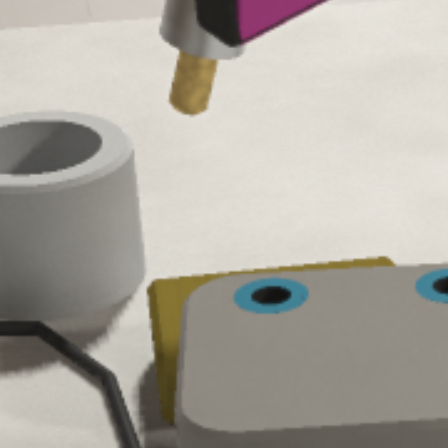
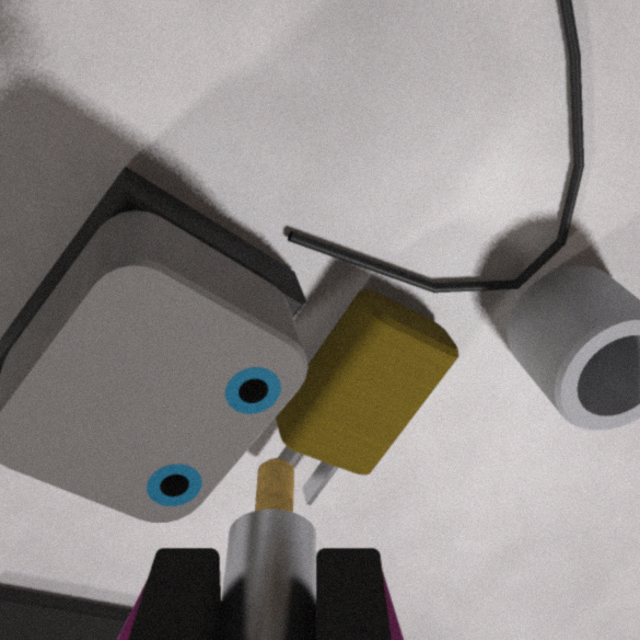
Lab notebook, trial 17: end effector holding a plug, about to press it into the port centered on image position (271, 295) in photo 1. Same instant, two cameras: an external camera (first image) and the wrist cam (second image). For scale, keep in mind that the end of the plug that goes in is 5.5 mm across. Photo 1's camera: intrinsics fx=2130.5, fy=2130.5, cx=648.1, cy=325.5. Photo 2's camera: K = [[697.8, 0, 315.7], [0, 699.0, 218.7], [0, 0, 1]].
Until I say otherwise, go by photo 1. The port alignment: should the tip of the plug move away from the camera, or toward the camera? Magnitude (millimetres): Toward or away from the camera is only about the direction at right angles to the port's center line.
away, 8.3 mm
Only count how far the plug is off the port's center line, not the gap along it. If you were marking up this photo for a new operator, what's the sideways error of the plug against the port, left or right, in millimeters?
Left, 9.9 mm
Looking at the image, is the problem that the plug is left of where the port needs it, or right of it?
It's left of it.
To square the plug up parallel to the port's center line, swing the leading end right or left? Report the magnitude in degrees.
right, 16 degrees
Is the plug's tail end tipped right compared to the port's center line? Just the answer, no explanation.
yes
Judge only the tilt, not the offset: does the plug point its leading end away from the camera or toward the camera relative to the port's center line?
away
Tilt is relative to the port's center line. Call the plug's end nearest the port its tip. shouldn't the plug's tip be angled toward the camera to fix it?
yes
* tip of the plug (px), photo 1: x=186, y=108
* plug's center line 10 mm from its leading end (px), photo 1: x=201, y=45
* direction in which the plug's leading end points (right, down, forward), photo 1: [-0.30, 0.83, 0.47]
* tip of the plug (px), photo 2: x=276, y=466
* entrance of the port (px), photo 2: x=253, y=390
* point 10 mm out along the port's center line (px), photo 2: x=260, y=423
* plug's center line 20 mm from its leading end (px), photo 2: x=269, y=601
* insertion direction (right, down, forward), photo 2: [-0.21, -0.39, 0.89]
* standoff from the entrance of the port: 35.5 mm
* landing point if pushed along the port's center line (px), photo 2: x=247, y=337
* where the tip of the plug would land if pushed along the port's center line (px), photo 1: x=207, y=326
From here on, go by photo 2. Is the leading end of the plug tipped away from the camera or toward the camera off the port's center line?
toward
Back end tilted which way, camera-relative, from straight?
Away from the camera.
